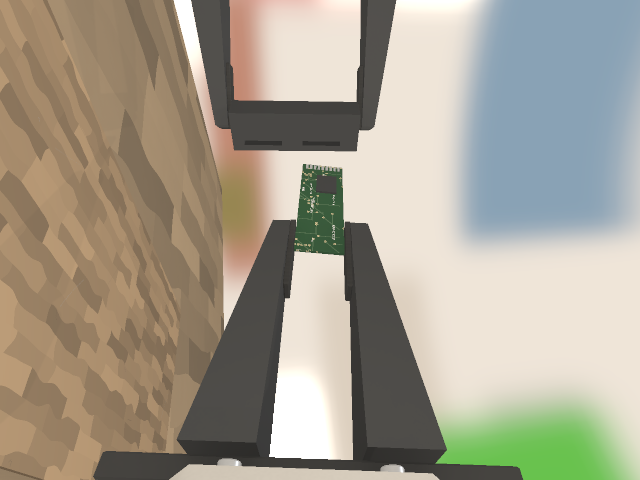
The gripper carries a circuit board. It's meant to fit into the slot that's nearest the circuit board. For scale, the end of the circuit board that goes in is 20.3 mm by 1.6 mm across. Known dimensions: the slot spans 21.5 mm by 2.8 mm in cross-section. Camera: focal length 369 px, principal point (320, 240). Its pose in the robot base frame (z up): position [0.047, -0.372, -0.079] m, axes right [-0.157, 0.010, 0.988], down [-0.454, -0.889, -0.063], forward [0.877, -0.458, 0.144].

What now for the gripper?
Swing the circuit board's rear end 3 degrees right, pivoting on its leading end. Twist it 4 degrees counterclockwise, as seen from its rear end. Shift the circuit board 2.5 mm to the far side. Then push it straight in.
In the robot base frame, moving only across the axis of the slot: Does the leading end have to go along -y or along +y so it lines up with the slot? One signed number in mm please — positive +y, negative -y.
-2.4
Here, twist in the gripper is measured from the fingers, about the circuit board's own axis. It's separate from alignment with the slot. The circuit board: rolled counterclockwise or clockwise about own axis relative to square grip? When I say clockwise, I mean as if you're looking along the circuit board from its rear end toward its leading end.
Clockwise
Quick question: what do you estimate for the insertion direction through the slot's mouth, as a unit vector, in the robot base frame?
[0.95, 0.30, 0.12]
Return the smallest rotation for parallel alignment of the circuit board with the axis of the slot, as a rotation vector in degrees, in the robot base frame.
[-1, 3, 0]
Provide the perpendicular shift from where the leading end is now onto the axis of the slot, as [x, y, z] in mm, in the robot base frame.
[0.7, -2.4, 0.4]
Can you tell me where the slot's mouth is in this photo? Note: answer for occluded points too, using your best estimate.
(321, 143)
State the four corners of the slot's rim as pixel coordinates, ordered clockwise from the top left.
(302, 141), (340, 141), (339, 145), (302, 145)
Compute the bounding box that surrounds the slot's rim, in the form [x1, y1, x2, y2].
[302, 141, 340, 145]
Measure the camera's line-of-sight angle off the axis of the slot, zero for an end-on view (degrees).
30 degrees
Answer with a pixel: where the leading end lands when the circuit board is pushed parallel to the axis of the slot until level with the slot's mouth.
(320, 139)
